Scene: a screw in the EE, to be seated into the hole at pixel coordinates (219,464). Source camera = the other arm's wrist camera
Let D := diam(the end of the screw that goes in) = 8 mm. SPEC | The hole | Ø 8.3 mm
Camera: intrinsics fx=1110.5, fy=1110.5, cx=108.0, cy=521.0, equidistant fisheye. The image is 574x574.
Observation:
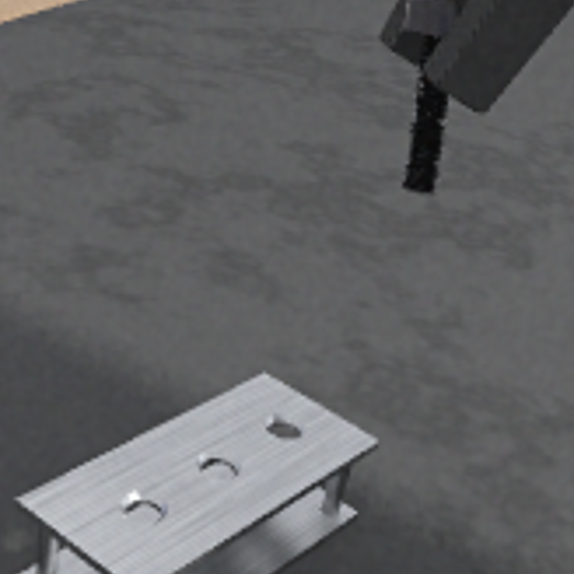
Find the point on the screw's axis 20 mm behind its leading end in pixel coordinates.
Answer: [431, 99]
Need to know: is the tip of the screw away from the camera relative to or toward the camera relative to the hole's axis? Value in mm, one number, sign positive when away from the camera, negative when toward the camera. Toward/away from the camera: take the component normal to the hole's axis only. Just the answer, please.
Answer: 15.9
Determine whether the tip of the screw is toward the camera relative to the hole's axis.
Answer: no
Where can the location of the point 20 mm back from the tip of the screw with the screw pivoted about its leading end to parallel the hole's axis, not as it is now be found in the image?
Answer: [439, 104]
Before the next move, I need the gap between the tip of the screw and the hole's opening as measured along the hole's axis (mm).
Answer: 71.9
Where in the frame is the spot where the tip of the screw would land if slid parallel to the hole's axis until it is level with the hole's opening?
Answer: [350, 456]
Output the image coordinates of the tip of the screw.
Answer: [419, 190]
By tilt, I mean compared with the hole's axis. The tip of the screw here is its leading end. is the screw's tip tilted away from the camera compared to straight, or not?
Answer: no
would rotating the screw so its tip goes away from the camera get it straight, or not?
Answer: yes
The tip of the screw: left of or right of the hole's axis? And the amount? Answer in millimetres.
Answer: 30.5 mm right
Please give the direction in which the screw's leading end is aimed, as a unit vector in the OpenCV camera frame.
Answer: [-0.06, 0.87, 0.49]
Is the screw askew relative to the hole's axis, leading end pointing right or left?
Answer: right
